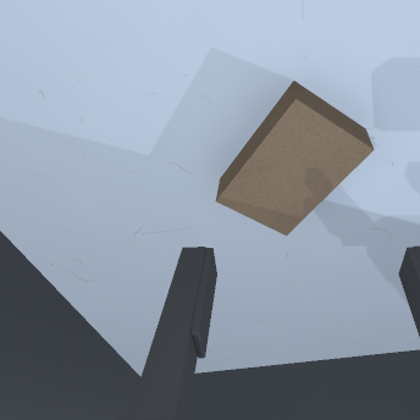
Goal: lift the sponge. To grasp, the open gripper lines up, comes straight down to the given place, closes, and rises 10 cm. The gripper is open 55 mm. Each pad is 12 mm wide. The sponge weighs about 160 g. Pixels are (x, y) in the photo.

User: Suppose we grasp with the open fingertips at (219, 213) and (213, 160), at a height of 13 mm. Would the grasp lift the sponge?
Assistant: No
